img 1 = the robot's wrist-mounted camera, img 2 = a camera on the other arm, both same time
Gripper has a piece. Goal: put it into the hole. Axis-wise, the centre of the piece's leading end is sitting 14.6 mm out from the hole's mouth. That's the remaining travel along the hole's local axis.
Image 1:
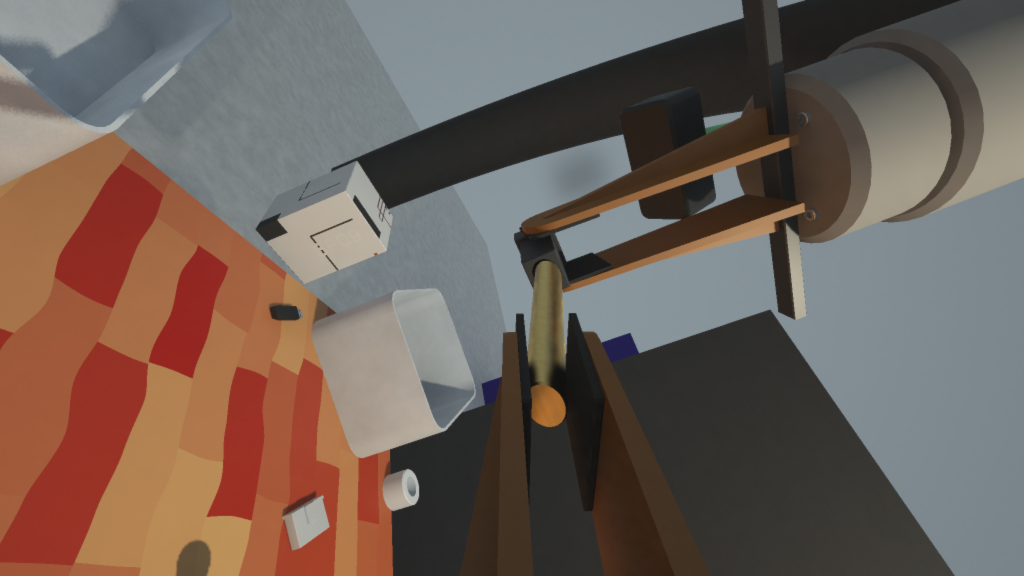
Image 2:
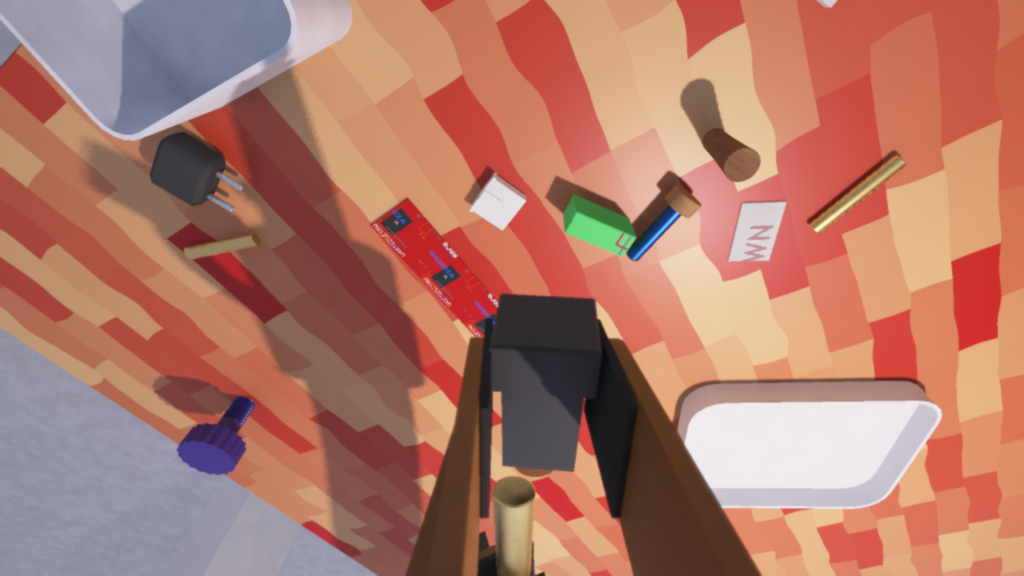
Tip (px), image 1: x=548, y=275
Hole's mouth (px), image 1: x=546, y=275
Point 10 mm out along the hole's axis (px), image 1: x=548, y=286
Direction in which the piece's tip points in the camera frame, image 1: [0.08, -0.41, 0.91]
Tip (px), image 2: x=513, y=490
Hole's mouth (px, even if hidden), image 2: x=539, y=445
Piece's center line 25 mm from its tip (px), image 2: x=513, y=537
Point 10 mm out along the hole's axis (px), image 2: x=537, y=474
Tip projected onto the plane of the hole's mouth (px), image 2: x=514, y=449
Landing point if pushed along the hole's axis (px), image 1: x=544, y=259
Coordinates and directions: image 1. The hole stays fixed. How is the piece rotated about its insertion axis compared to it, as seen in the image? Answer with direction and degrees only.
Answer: clockwise 2.6 degrees
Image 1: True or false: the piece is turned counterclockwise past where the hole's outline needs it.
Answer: False
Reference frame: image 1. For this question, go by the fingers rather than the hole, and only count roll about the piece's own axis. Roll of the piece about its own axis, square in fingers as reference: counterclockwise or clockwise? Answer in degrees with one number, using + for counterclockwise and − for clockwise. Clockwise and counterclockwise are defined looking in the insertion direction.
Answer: 21.3
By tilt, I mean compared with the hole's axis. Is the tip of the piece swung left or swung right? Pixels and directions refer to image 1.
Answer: It's swung right.
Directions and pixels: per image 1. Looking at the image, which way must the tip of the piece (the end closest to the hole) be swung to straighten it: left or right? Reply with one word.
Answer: left
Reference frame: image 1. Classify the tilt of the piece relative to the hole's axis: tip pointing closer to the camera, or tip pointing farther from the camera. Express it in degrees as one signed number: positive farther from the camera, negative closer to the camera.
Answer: -0.7
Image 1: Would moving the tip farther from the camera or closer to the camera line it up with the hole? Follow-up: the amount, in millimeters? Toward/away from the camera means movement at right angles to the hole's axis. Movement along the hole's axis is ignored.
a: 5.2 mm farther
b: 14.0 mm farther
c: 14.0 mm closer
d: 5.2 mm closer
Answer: a
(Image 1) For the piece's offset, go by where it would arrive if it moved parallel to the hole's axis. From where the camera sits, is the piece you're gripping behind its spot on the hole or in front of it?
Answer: In front
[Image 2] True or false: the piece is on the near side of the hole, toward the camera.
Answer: True
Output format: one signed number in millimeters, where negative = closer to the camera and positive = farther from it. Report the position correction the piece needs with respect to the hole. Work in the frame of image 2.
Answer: 1.4
